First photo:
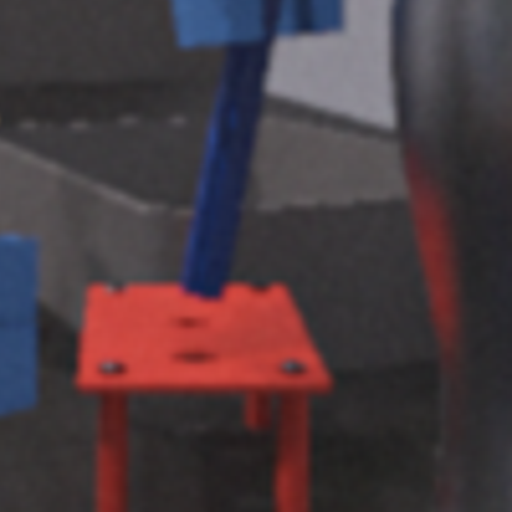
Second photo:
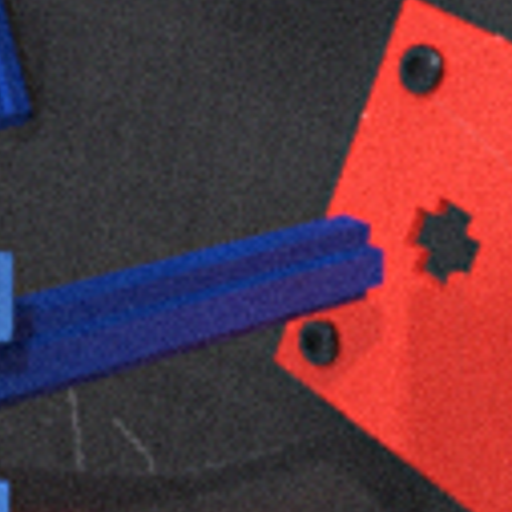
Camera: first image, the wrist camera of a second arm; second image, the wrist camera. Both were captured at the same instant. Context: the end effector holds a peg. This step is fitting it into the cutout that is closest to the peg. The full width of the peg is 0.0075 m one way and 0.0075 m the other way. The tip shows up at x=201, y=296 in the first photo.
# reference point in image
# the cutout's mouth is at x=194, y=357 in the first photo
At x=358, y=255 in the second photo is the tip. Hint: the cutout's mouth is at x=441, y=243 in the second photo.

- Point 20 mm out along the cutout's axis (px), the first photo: x=193, y=247
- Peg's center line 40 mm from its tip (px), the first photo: x=245, y=76
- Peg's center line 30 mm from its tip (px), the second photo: x=102, y=326
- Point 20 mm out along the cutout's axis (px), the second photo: x=303, y=248
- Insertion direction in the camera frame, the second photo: [0.79, 0.00, 0.61]
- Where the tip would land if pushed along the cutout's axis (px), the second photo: x=432, y=252
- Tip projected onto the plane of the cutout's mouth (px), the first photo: x=202, y=358
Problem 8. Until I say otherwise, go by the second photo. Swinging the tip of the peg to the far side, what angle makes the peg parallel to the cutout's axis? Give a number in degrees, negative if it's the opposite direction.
6
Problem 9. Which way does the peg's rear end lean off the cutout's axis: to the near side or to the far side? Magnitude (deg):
Far side, 6°
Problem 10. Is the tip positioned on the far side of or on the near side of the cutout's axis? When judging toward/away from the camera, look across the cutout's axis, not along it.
Far side
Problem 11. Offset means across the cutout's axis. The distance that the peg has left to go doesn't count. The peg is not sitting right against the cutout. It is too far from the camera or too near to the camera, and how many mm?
Too far from the camera, by 1.2 mm.
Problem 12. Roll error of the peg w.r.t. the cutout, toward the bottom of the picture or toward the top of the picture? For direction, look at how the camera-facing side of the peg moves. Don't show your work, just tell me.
Up
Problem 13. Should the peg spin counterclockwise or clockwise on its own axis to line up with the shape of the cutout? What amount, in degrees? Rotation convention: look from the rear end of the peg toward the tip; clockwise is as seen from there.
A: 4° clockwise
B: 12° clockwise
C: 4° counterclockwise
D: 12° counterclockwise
B
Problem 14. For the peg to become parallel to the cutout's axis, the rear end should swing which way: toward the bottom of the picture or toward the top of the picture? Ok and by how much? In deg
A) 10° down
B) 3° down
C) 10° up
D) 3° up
C
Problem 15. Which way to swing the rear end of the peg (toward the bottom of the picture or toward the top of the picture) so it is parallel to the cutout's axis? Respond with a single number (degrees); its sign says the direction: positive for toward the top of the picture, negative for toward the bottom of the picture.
10
